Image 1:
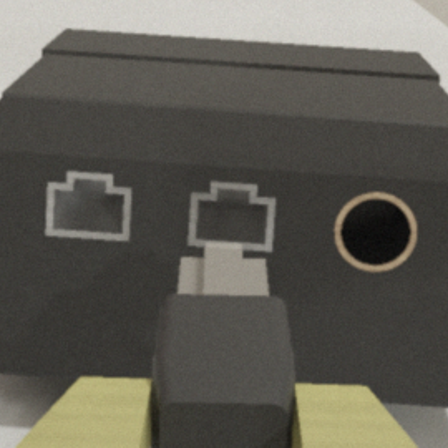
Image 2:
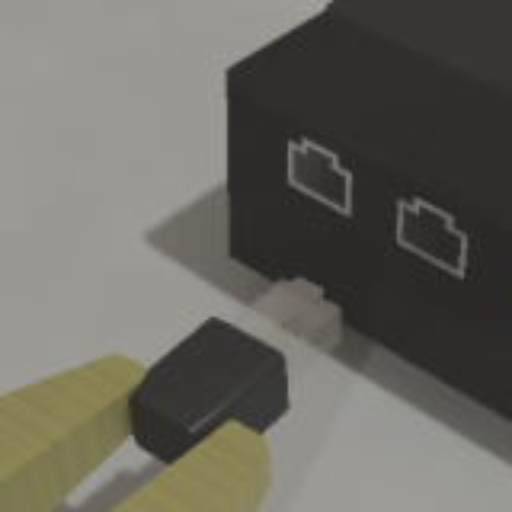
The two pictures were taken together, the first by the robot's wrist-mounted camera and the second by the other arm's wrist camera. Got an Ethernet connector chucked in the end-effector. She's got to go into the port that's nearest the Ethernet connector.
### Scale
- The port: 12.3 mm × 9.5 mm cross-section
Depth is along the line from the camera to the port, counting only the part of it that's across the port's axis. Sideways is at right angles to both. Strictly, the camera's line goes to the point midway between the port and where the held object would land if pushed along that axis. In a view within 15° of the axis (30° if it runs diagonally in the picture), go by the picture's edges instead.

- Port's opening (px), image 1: [231, 221]
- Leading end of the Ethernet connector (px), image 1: [222, 279]
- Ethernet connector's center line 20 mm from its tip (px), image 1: [222, 365]
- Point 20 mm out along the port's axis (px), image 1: [228, 274]
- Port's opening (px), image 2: [431, 238]
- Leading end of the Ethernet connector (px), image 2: [312, 308]
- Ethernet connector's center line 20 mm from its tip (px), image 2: [229, 381]
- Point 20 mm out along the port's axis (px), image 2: [356, 297]
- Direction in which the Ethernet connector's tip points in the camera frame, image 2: [0.60, -0.53, 0.61]
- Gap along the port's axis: 30.1 mm
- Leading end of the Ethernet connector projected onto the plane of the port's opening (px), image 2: [429, 218]
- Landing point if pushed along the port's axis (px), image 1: [228, 199]
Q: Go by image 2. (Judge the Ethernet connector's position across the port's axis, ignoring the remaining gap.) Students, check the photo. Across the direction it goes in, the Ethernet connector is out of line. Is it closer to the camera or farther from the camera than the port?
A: Closer
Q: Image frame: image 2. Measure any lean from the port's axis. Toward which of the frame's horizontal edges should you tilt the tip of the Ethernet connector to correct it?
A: Toward the bottom edge
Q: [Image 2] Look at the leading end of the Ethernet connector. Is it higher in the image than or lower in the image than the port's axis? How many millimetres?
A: 2.9 mm higher
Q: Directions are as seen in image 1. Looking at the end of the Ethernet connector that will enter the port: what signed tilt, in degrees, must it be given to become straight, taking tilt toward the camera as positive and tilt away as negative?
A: -2°
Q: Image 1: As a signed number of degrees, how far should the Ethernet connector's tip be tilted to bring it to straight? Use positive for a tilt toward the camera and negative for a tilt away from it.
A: -2°
